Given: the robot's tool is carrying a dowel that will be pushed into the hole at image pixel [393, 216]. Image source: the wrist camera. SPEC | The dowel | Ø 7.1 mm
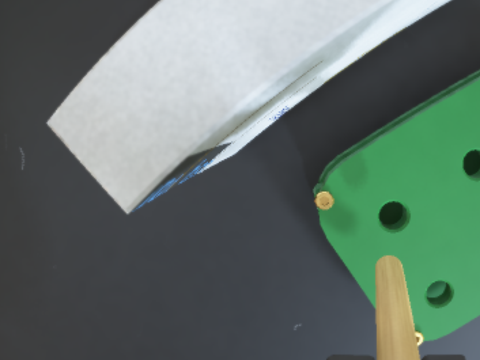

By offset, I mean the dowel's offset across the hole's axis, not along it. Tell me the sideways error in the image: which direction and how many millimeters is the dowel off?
Left, 2.7 mm
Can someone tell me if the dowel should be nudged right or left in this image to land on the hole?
It should be nudged right.
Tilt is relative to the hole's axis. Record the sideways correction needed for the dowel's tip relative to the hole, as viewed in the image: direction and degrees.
Left, 9°
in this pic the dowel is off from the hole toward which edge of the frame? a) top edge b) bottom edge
b
